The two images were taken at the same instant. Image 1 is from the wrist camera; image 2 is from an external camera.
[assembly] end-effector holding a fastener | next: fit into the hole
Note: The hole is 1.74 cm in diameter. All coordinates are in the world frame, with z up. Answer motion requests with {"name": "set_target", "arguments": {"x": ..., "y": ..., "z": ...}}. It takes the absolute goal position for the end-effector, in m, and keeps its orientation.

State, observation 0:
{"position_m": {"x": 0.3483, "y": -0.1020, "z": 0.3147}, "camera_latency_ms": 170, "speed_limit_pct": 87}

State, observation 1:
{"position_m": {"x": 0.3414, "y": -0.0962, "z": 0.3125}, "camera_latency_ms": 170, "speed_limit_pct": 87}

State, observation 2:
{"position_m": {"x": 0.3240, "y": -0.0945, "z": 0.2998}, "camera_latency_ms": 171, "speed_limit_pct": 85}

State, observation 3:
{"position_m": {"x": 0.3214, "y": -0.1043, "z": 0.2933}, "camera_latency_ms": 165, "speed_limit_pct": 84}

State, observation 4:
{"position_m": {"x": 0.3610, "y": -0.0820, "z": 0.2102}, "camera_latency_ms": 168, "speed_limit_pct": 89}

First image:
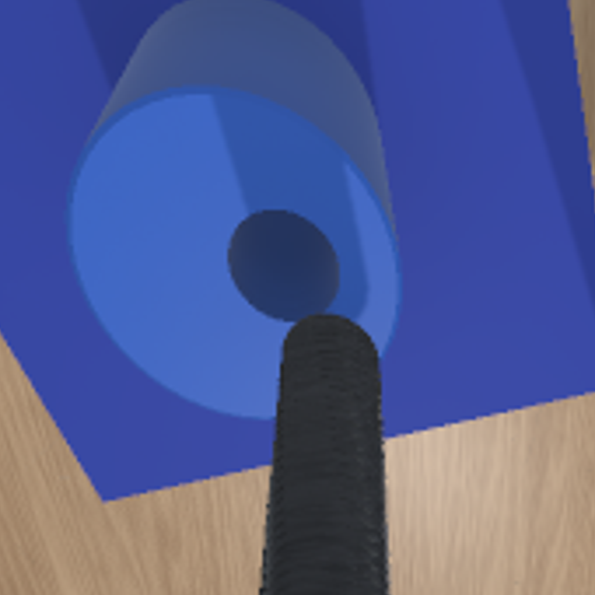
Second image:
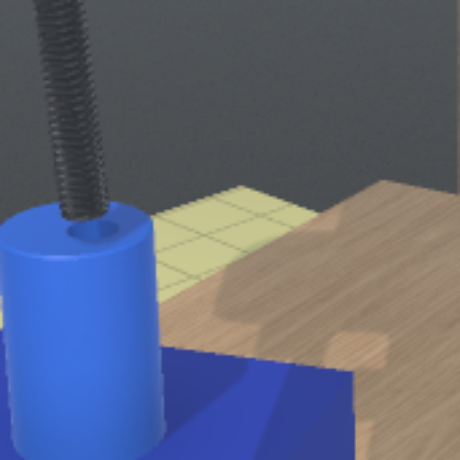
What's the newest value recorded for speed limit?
89%
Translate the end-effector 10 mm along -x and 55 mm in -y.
{"name": "set_target", "arguments": {"x": 0.3510, "y": -0.1370, "z": 0.2102}}
